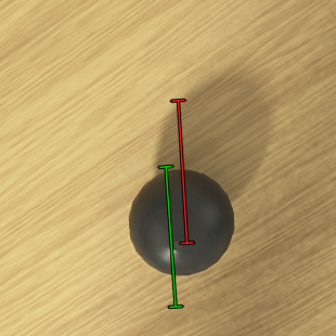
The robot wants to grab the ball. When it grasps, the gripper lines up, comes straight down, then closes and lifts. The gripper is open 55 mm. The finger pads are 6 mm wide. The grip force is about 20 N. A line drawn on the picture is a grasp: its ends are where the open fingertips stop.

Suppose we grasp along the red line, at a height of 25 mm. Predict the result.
A finger hits the ball on the way in.
